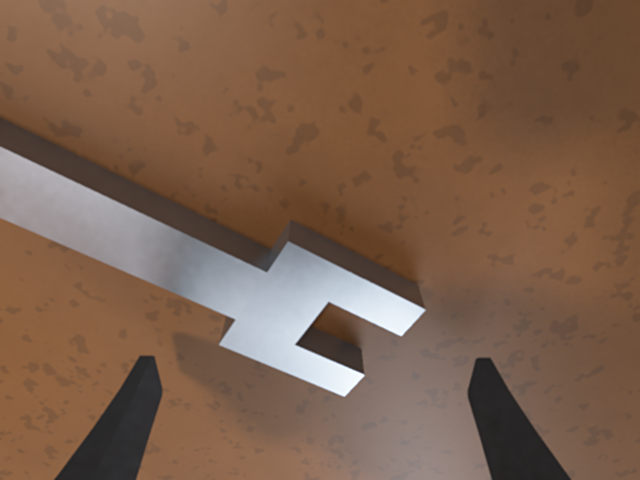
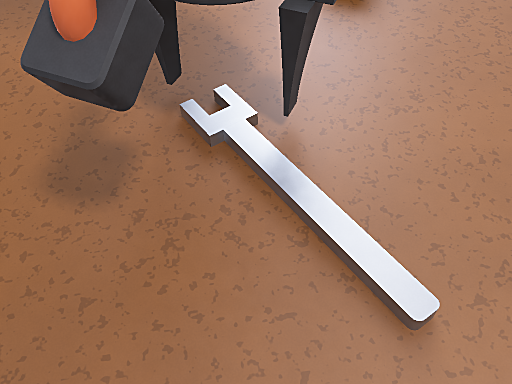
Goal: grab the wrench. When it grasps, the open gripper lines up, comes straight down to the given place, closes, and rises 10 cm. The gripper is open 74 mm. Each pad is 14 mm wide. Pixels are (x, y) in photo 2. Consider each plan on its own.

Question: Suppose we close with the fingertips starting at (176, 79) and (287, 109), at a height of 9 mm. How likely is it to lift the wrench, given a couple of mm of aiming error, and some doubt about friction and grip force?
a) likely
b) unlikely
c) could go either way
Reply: c

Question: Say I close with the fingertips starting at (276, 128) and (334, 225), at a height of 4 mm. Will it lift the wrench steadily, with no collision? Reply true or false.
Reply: false
